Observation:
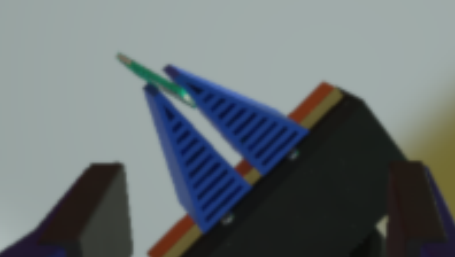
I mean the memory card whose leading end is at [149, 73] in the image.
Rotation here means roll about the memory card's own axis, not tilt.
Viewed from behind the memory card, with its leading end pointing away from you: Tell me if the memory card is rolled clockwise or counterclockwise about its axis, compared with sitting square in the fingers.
Clockwise
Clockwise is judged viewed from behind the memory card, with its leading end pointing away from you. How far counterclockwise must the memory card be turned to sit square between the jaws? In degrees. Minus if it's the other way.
15
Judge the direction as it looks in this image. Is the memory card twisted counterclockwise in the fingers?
Yes
